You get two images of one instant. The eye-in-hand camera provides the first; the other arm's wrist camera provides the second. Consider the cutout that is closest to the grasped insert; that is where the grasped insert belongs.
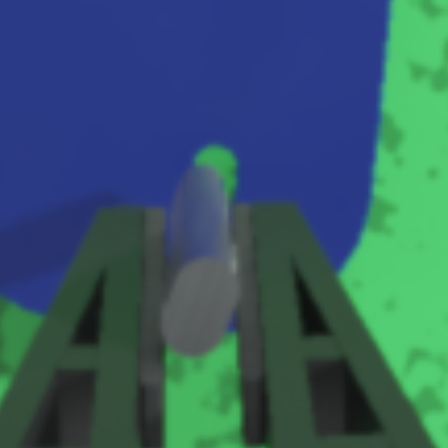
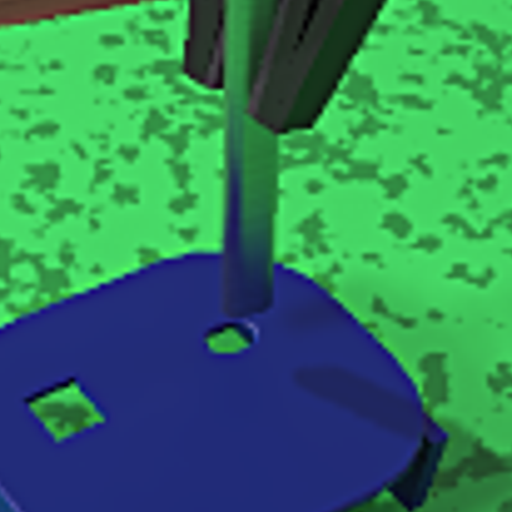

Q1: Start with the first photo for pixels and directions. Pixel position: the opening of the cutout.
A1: [213, 180]
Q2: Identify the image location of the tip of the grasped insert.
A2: [197, 196]
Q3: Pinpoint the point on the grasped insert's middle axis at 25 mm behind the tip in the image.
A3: [198, 232]
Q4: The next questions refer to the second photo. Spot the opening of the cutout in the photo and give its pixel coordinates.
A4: [231, 336]
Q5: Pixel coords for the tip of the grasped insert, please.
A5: [246, 303]
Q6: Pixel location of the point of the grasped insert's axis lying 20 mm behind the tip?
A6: [250, 191]
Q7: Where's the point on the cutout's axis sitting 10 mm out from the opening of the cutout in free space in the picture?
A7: [243, 284]
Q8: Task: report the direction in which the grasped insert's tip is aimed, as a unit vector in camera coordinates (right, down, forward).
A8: [0.09, 0.63, 0.77]
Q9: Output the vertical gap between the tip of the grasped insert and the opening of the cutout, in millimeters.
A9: 7.4 mm
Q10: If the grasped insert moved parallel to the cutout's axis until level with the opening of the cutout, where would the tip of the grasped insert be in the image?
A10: [237, 341]
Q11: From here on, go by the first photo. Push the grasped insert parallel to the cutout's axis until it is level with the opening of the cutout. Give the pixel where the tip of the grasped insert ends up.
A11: [202, 180]
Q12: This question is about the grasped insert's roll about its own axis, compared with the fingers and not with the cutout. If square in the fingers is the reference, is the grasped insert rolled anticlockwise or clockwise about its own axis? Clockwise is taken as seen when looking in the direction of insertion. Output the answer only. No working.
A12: clockwise
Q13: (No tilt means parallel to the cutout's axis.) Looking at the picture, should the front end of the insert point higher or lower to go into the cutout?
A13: higher
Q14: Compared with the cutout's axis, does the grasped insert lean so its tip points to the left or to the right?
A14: left
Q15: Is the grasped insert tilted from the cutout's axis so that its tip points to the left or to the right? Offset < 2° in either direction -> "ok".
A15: left
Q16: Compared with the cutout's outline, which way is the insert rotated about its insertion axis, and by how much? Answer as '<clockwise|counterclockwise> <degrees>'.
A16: clockwise 16
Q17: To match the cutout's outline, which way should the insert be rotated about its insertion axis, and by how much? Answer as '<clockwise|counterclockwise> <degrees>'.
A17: counterclockwise 16
